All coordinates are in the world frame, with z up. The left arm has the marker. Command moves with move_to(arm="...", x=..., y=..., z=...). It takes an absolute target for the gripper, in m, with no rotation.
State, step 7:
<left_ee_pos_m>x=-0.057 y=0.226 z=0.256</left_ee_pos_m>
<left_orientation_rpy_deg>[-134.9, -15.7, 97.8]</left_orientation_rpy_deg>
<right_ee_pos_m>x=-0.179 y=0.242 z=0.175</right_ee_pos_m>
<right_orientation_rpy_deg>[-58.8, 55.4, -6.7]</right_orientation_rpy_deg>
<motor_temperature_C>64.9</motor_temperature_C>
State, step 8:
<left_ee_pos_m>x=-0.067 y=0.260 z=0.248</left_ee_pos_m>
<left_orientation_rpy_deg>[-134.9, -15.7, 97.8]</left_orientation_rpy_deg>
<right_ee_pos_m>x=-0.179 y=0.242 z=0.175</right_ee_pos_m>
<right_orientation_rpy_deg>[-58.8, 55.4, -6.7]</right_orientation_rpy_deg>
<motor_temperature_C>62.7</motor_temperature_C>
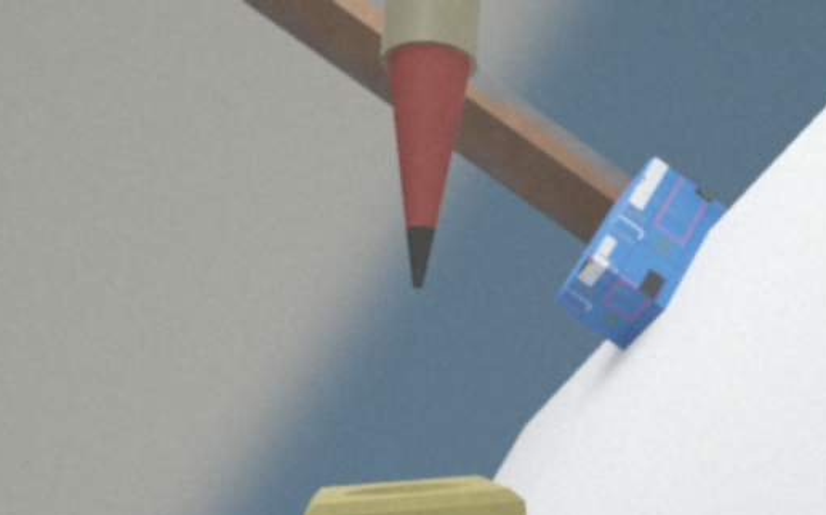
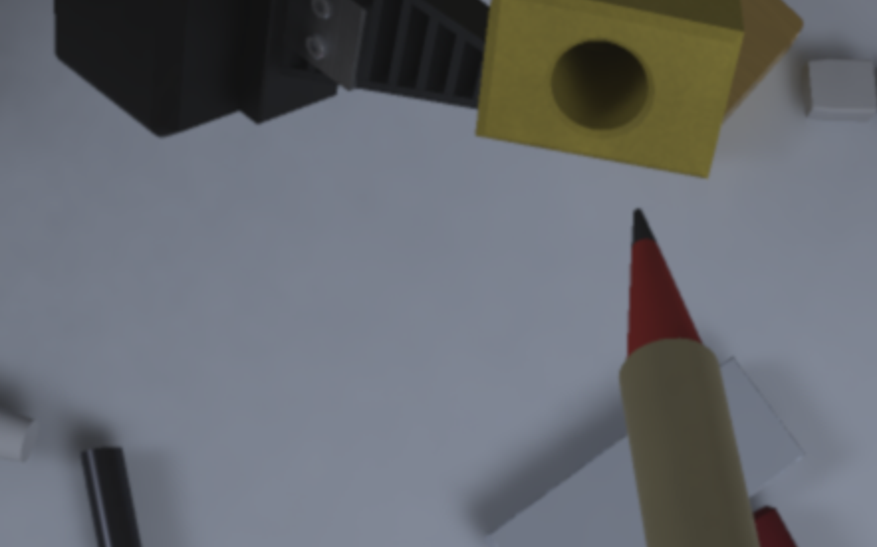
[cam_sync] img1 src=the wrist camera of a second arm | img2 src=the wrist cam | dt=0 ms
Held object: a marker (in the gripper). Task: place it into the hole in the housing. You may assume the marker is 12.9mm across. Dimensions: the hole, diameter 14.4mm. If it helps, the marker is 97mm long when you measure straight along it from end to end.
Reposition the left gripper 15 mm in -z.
move_to(arm="left", x=-0.067, y=0.260, z=0.233)
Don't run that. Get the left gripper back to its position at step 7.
move_to(arm="left", x=-0.057, y=0.226, z=0.256)
